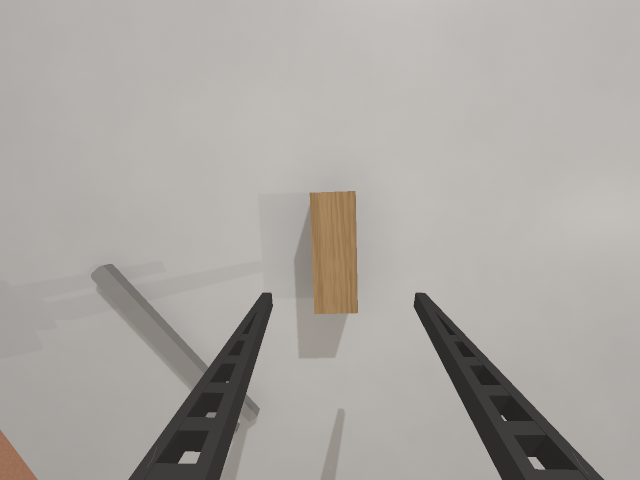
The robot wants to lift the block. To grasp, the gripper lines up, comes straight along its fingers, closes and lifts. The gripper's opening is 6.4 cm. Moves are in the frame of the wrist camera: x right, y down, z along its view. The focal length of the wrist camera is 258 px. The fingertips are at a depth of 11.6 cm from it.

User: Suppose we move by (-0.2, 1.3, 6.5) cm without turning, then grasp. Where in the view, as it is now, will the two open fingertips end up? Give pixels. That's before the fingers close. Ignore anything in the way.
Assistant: (286, 296) and (377, 296)

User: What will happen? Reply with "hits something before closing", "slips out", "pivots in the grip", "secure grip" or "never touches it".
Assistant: secure grip

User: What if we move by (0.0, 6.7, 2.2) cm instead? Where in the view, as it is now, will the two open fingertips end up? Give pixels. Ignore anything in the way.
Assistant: (280, 414) and (400, 416)

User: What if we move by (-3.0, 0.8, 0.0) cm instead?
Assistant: (206, 316) and (347, 316)
